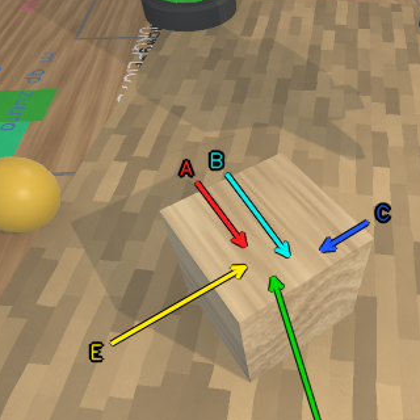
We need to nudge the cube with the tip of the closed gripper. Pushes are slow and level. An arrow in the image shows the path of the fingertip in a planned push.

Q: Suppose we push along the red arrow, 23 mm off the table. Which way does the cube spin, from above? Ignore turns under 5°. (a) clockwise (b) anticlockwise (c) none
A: c

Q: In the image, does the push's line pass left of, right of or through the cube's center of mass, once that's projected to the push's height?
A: Through it

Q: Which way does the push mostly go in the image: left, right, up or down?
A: down

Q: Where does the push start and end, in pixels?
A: From (197, 183) to (244, 245)
